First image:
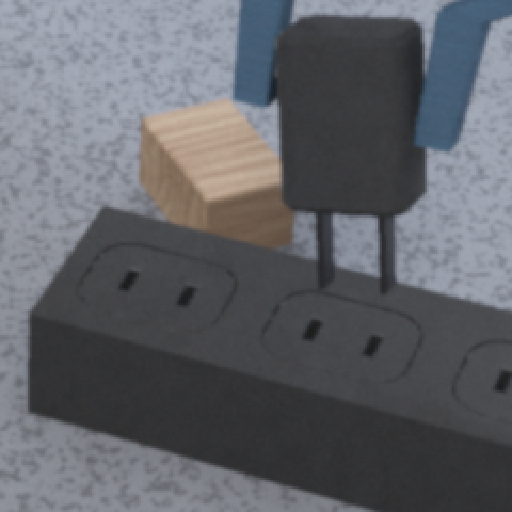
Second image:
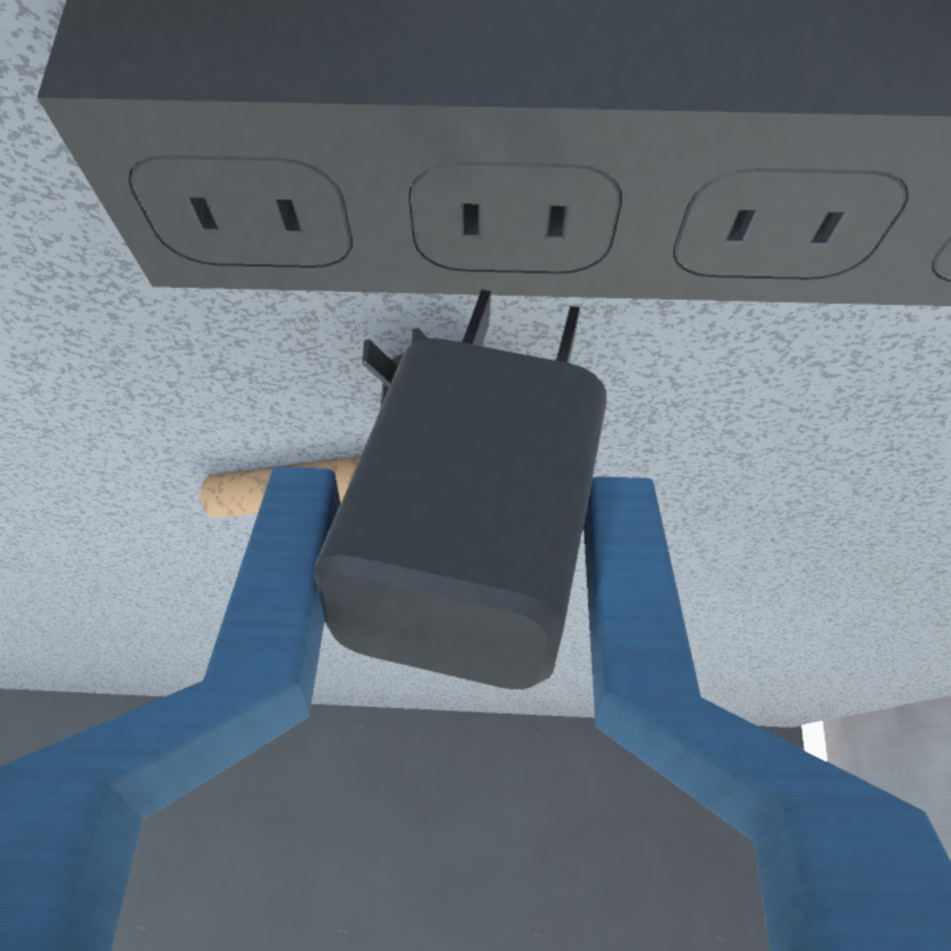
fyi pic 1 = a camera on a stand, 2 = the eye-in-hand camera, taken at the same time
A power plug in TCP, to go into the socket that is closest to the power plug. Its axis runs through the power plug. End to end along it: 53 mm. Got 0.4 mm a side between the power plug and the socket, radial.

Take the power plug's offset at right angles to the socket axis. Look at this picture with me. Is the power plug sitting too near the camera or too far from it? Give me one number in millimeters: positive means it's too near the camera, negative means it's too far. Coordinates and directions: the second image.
-1.8 mm

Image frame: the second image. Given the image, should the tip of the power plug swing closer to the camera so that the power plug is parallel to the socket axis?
Yes

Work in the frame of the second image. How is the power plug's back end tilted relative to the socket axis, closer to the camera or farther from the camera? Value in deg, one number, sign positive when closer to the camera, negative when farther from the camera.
17

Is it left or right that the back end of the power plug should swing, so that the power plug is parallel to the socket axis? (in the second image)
Right

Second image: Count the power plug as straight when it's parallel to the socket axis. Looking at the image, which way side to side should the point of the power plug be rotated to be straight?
Left
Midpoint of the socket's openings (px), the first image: (342, 336)
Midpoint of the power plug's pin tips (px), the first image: (357, 287)
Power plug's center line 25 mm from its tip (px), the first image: (353, 165)
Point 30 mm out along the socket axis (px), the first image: (354, 216)
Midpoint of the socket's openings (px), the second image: (513, 222)
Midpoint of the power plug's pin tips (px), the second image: (528, 313)
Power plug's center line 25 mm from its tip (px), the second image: (490, 441)
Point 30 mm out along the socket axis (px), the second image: (510, 403)
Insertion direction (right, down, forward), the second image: [0.03, -0.92, 0.38]
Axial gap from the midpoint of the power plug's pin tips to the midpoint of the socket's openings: 14.6 mm
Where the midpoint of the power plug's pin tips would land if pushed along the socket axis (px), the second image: (529, 230)
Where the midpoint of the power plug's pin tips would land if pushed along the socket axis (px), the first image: (351, 344)

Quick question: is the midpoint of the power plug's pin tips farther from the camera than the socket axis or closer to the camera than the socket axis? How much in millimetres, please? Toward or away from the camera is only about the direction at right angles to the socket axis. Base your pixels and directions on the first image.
2.3 mm closer

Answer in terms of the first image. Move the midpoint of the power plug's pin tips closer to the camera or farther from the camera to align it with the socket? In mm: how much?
2.3 mm farther
